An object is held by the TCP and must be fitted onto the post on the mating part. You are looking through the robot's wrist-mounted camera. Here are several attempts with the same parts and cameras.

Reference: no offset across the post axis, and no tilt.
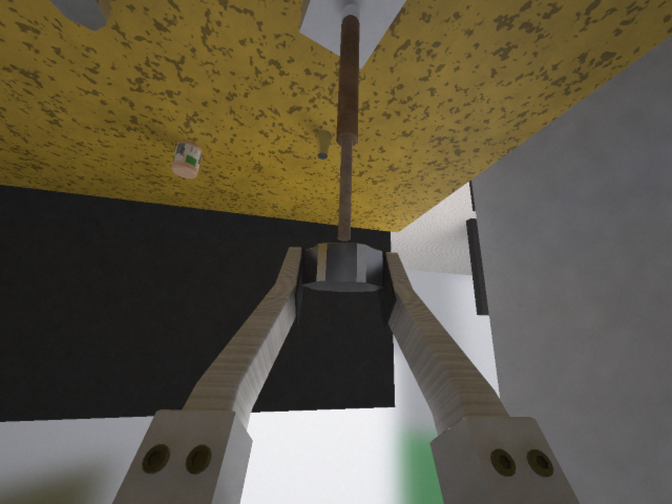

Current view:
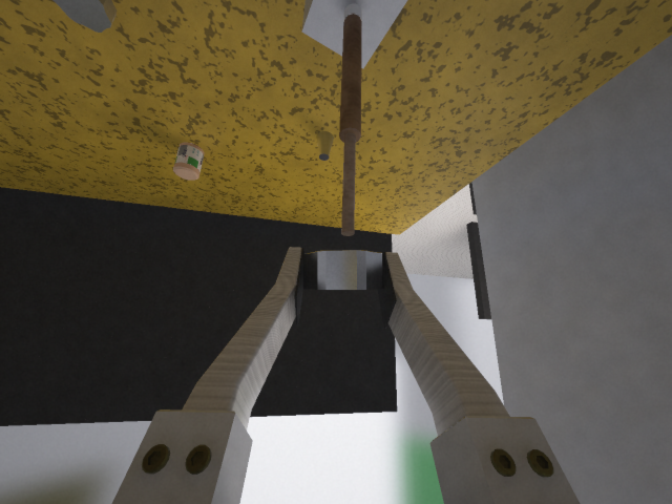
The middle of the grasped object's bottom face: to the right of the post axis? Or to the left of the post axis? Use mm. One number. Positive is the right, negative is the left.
-1.9
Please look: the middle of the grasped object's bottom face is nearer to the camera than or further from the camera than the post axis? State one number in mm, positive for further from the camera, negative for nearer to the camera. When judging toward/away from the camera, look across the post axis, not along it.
+1.1
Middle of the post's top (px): (347, 233)
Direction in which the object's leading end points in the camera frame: [-0.01, -0.99, 0.12]

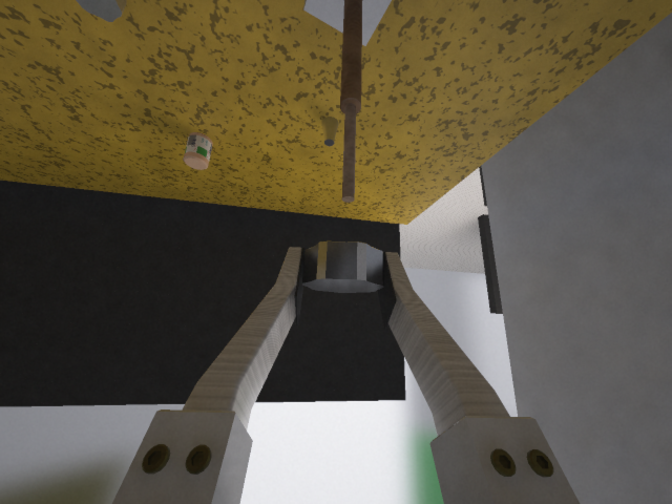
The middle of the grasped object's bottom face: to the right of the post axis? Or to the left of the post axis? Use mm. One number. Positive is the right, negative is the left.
-1.3
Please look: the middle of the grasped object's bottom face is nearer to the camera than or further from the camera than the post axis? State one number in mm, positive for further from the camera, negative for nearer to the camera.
+3.1
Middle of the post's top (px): (348, 199)
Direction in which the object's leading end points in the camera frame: [0.04, -0.95, 0.31]

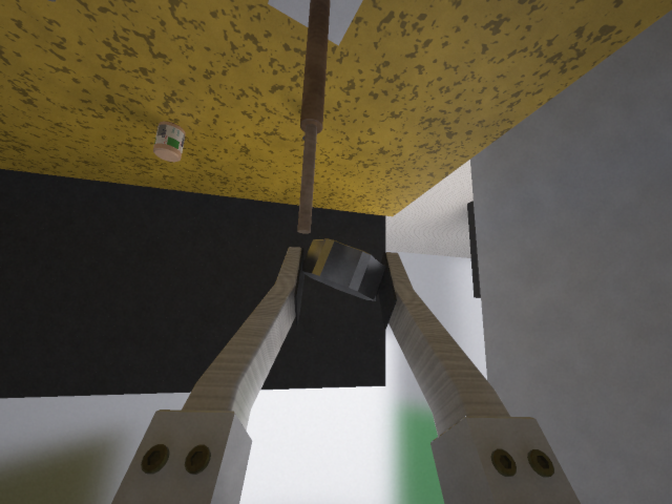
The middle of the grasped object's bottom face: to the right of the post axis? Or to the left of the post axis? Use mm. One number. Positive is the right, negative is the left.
+20.6
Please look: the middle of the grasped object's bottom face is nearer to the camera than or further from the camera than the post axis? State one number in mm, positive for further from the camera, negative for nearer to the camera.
+0.7
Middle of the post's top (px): (304, 231)
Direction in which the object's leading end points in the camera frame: [0.37, -0.91, 0.20]

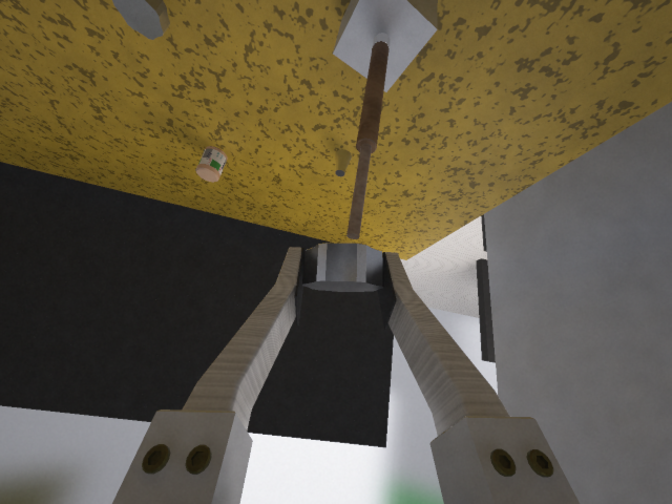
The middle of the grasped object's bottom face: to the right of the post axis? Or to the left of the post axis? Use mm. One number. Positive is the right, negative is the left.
-3.0
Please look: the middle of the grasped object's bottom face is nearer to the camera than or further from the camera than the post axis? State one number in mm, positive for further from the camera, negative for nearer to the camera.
+1.7
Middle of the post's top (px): (353, 236)
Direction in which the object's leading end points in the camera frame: [0.04, -0.96, 0.27]

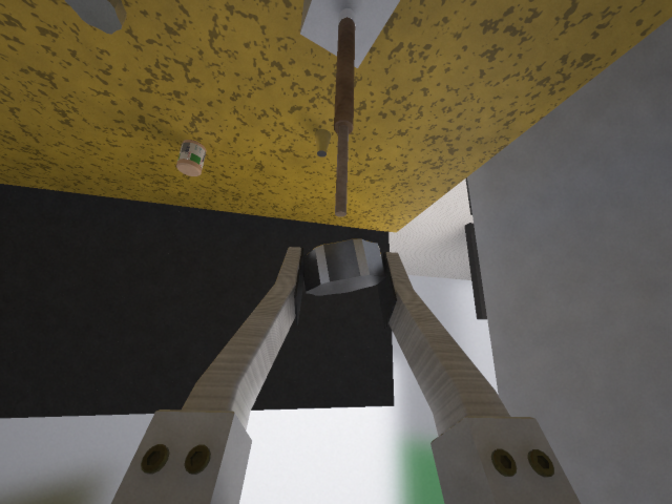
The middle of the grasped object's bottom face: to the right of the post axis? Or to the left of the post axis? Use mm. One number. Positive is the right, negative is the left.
+0.4
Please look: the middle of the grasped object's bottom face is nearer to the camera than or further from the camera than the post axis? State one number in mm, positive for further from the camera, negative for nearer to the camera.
-6.3
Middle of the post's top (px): (340, 214)
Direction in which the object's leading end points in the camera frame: [-0.17, -0.93, 0.31]

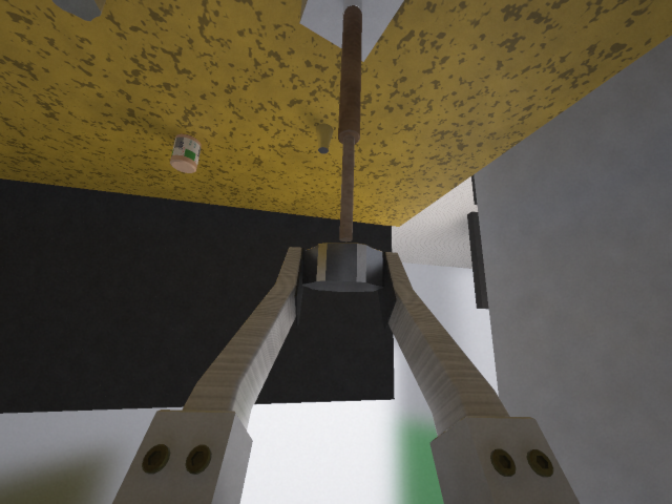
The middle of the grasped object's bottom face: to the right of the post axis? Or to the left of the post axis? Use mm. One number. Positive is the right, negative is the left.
-0.8
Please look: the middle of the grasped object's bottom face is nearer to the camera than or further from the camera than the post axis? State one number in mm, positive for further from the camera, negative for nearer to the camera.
+0.9
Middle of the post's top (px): (345, 239)
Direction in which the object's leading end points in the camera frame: [0.04, -0.96, 0.27]

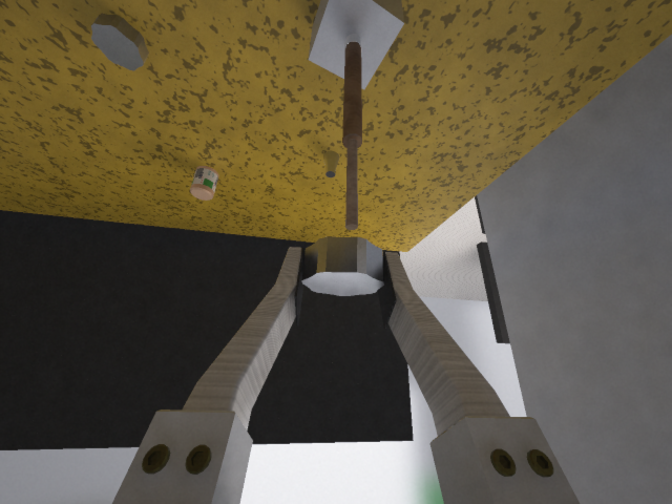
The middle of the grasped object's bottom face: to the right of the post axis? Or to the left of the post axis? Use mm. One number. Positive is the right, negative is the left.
-3.4
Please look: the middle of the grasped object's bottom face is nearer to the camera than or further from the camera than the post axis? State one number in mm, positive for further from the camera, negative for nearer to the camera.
-0.5
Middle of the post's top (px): (351, 227)
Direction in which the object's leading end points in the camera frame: [0.04, -0.91, 0.42]
